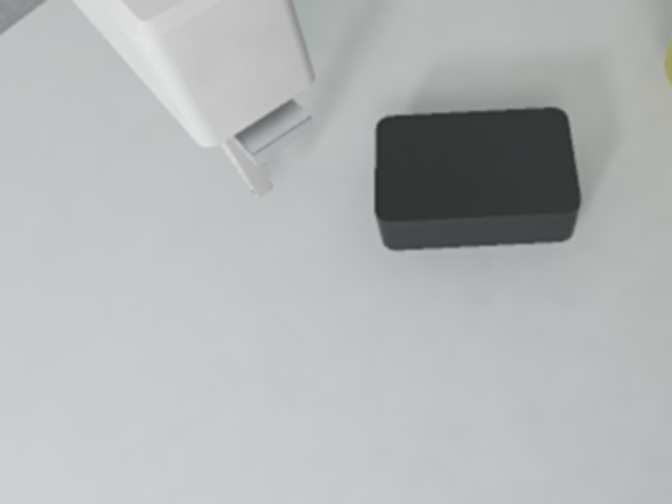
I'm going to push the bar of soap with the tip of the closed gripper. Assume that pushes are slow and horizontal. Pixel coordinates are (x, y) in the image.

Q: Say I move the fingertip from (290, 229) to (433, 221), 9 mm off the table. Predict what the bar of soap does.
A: It slides, and turns counterclockwise by about 15° (seen from above).
